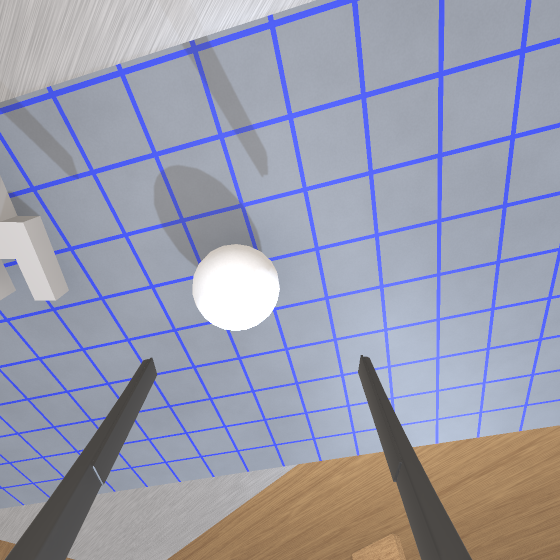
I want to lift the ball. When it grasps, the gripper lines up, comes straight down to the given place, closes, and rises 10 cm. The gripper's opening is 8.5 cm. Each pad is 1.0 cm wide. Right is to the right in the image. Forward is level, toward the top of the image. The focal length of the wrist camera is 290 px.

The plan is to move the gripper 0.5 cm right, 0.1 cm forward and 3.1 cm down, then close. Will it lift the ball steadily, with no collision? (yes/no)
no
